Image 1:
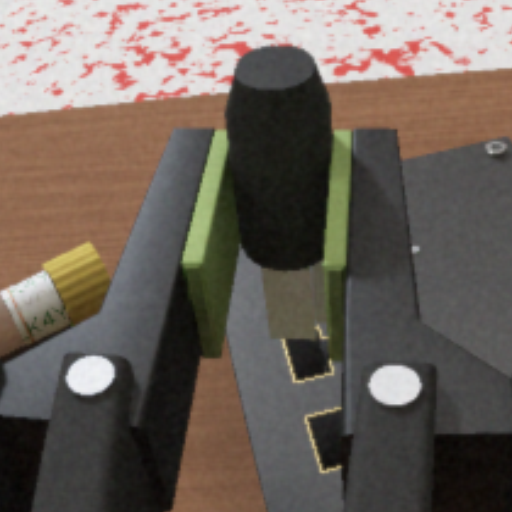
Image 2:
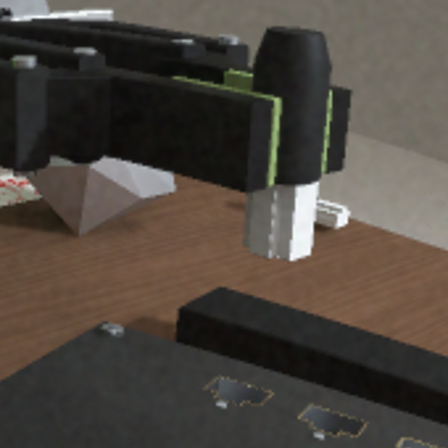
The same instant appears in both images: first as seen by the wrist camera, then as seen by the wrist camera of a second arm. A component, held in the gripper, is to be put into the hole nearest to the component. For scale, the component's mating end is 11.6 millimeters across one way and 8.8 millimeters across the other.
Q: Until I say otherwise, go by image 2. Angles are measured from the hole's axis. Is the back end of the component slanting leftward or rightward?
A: It slants leftward.

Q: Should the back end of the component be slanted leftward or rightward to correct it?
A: It should be slanted rightward.

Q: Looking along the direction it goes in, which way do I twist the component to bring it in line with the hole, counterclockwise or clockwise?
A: Twist it 16° counterclockwise.

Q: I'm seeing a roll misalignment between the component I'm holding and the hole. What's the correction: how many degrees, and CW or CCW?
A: 16° CCW

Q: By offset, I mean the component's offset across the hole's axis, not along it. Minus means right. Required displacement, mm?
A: 3 mm

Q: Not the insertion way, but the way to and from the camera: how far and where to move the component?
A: 1 mm closer to the camera

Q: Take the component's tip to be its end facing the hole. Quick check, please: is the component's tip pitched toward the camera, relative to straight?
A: No
